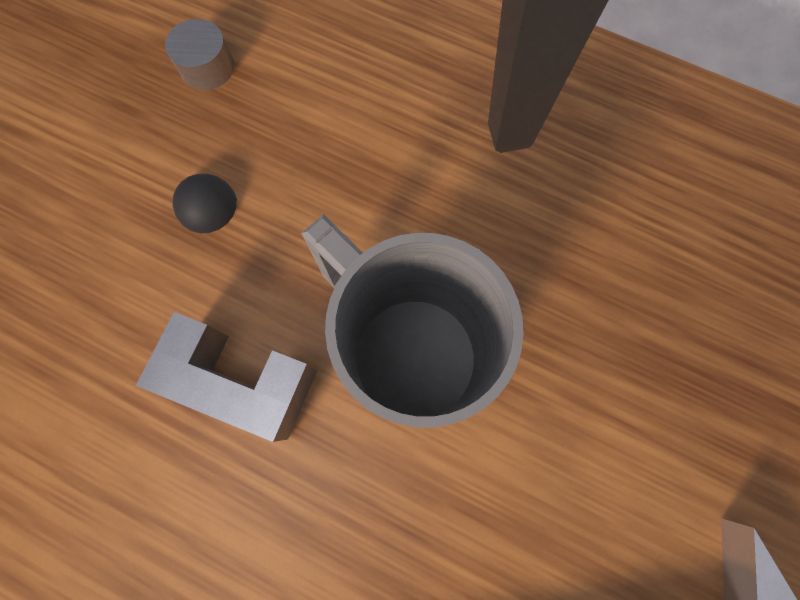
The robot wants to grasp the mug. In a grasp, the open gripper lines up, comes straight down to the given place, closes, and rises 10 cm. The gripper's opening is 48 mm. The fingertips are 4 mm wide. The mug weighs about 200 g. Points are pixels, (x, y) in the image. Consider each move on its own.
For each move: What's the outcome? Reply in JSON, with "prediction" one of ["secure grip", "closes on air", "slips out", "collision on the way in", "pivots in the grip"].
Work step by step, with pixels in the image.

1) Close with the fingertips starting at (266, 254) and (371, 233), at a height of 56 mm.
Way in: clear.
The fingers overlap it by 26 mm from their tips.
They meet a corner or a slope.
That's too steep for friction to hold.
Answer: {"prediction": "slips out"}

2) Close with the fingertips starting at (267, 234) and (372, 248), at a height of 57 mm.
Way in: clear.
The fingers overlap it by 25 mm from their tips.
They meet a corner or a slope.
That's too steep for friction to hold.
Answer: {"prediction": "slips out"}

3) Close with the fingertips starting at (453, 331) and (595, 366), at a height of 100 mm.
Way in: clear.
Between the pads: nothing. They close 6 mm short of it.
Answer: {"prediction": "closes on air"}

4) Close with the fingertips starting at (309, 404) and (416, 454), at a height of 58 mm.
Way in: clear.
Between the pads: nothing. They close 6 mm to the side of it.
Answer: {"prediction": "closes on air"}
